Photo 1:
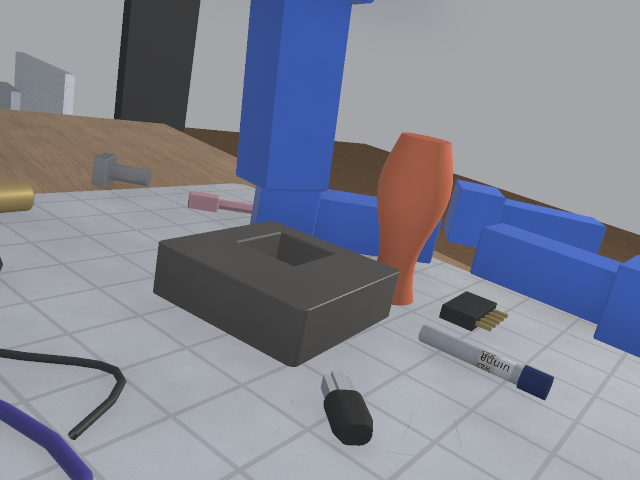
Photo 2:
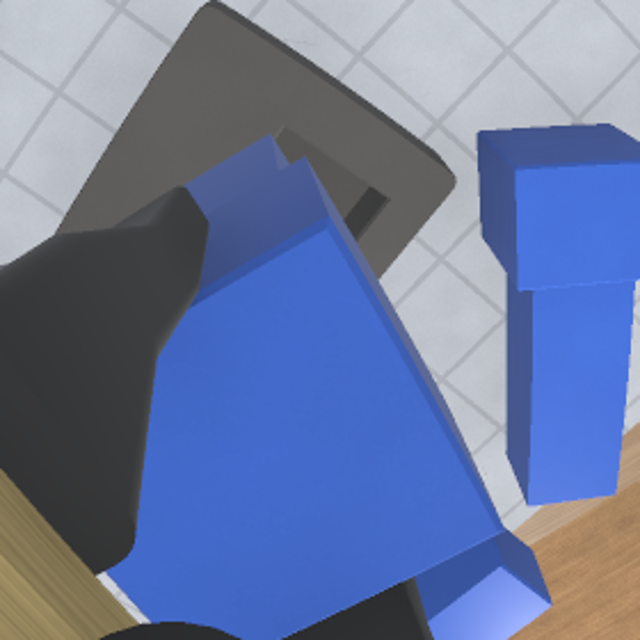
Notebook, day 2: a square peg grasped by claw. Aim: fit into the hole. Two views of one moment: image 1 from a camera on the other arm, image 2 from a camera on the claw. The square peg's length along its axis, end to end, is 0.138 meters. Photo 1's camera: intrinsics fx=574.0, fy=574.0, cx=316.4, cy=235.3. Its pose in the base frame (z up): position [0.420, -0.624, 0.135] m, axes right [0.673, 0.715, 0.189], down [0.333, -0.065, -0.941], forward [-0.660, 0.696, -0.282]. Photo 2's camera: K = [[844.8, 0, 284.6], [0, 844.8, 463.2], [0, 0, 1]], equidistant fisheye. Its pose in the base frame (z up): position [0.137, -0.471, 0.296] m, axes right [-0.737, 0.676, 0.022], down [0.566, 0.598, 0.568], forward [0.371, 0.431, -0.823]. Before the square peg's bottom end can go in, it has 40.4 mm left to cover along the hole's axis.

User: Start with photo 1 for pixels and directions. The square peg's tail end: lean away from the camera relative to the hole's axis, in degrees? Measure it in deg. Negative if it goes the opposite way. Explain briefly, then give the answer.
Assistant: If it were straight, the square peg would be seen about 78° from end-on
It's seen about 79° from end-on
Its tail end leans 79 - 78 = 1° further from the camera, so its tip points nearer to the camera
Answer: 1
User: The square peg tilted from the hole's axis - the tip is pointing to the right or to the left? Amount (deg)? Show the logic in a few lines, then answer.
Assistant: Tip at (280, 184)
50 mm back along its center line: (291, 89)
If it were straight, that would be at (297, 91)
The difference has a component of 6.5 px to the left
At about 1.93 px/mm, that's 6.5 / 1.93 = 3.4 mm
Its tail end leans asin(3.4 / 50) = 4° that way, so its tip points to the right
Answer: 4 degrees right
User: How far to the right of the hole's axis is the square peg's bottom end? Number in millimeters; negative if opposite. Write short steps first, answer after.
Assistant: Tip at (280, 184), hole at (287, 247)
Gap along the axis ≈ 40.4 mm
Pushed straight in, it lands at (268, 253)
Its miss has a component of 17.2 px to the left
Scale that way ≈ 1.73 px/mm
Offset = 17.2 / 1.73 = 9.9 mm
Answer: -9.9
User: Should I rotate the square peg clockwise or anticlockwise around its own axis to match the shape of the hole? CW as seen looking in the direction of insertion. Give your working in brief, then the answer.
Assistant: Across its tip, its midline runs from (251, 183) to (308, 184)
Matched to the hole, that would run from (260, 186) to (299, 181)
So it's rolled about 24° clockwise
Answer: Anticlockwise
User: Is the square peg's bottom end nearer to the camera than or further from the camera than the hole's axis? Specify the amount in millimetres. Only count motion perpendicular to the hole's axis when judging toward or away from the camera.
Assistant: 16.3 mm nearer
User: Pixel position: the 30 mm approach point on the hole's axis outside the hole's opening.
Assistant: (296, 198)
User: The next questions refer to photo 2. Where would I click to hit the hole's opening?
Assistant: (299, 212)
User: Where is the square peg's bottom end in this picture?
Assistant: (247, 222)
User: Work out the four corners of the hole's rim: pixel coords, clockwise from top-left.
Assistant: (284, 127), (387, 198), (313, 292), (212, 227)
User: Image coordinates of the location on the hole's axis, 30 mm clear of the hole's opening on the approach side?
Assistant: (303, 242)
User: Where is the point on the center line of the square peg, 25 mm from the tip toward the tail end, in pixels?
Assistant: (247, 246)
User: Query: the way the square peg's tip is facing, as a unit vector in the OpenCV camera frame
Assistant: [-0.05, -0.51, 0.86]
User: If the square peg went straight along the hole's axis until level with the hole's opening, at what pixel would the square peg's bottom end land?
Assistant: (249, 183)
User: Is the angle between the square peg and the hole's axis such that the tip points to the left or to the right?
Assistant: Left
